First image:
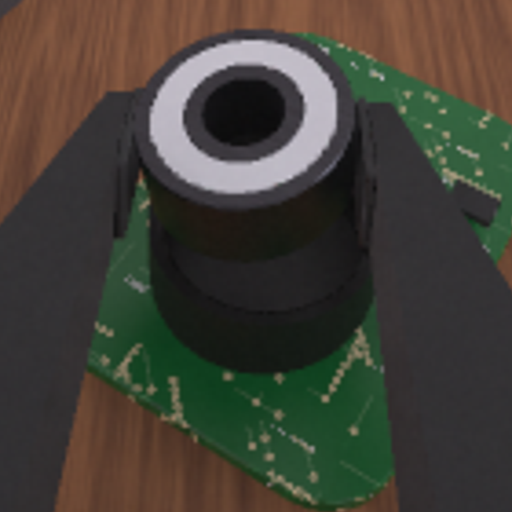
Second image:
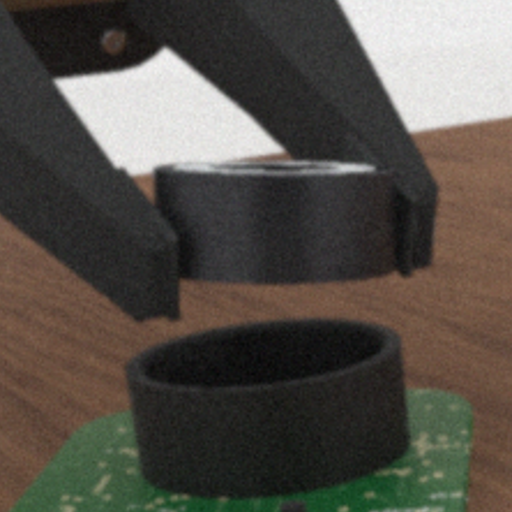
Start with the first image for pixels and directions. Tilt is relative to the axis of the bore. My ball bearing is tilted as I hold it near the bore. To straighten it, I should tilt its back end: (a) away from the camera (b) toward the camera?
a
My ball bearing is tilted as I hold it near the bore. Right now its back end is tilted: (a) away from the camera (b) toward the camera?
b
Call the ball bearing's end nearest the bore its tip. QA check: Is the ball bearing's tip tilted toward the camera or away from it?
The tip is tilted 2° away from the camera.
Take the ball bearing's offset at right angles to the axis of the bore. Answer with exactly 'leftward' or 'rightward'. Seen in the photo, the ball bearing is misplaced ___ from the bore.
leftward
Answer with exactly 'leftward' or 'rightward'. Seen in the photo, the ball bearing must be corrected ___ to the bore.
rightward
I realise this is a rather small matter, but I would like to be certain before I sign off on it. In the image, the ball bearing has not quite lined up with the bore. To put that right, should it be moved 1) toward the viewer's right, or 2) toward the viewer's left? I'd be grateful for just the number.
1
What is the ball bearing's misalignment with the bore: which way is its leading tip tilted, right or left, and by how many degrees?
Right, 7 degrees
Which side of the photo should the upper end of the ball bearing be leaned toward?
The right.
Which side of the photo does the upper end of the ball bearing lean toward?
The left.
